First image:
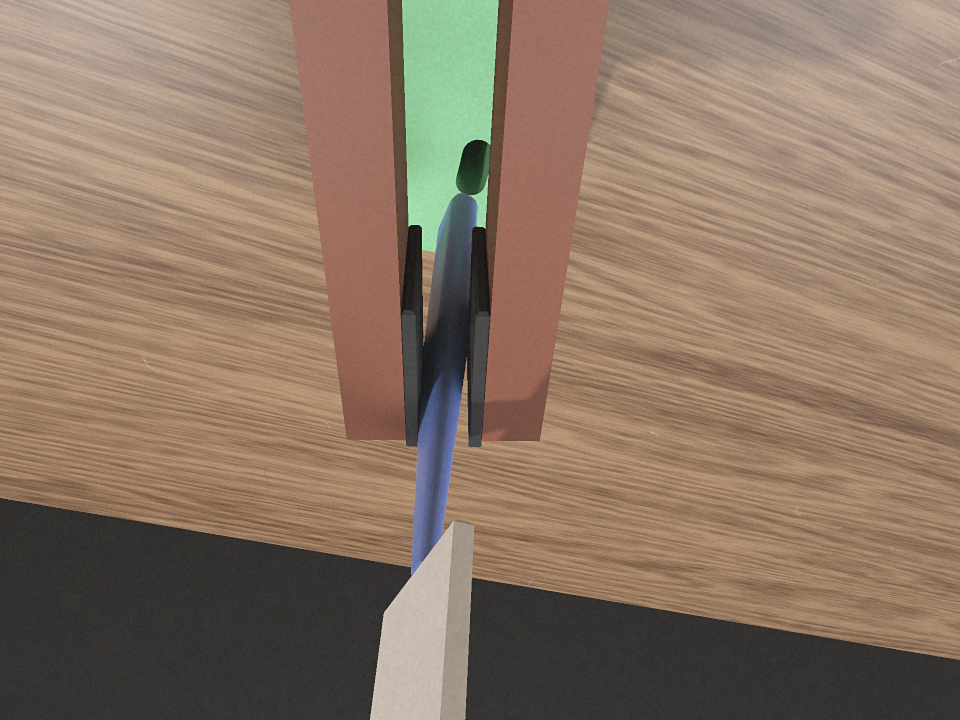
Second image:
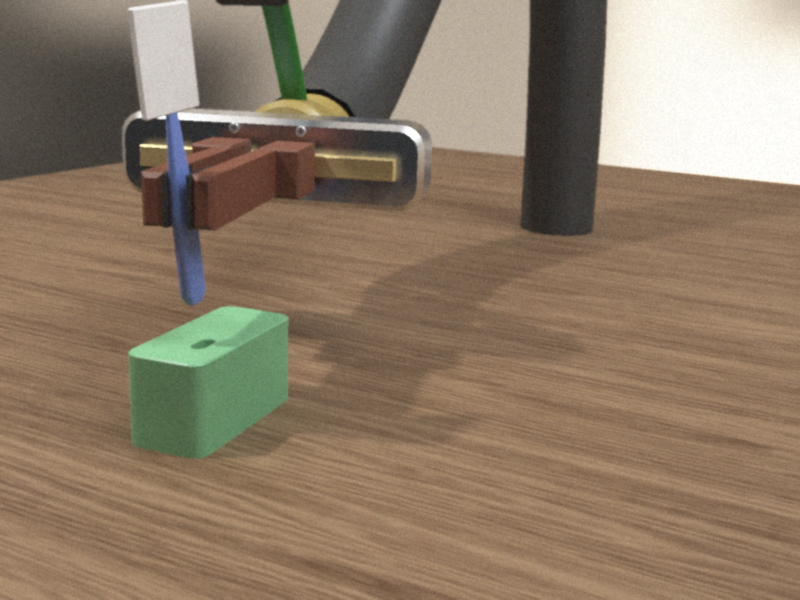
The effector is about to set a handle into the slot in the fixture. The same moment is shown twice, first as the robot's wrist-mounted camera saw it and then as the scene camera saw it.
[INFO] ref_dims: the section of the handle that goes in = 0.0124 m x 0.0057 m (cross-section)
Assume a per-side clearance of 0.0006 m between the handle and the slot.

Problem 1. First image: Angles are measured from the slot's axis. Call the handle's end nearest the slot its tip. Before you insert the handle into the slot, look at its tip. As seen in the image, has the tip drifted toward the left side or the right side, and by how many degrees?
The right side, 4 degrees
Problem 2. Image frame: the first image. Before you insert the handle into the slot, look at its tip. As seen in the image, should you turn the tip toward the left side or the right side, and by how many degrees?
The left side, 4 degrees
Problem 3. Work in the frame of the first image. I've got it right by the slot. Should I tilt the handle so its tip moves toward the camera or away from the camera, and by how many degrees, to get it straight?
Tip away from the camera, 6°
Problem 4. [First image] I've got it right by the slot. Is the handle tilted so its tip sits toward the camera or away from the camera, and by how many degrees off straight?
Tip toward the camera, 6°
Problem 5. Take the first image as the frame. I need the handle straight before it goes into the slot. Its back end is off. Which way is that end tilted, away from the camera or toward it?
Away from the camera.
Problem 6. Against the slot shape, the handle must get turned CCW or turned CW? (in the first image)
CCW
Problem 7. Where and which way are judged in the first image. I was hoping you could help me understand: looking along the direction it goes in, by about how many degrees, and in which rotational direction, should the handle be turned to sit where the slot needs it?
7° counterclockwise
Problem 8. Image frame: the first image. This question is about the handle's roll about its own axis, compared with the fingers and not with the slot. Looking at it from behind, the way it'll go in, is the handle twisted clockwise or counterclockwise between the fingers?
clockwise
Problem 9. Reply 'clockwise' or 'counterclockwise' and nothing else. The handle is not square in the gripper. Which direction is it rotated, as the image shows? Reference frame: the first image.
clockwise
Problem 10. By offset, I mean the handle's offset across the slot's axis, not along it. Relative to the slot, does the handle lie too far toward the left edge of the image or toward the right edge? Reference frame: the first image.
It lies too far toward the left edge.
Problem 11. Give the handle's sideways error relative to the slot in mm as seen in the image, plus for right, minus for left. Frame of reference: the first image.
-4 mm
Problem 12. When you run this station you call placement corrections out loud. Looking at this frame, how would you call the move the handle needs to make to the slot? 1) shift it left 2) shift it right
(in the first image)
2
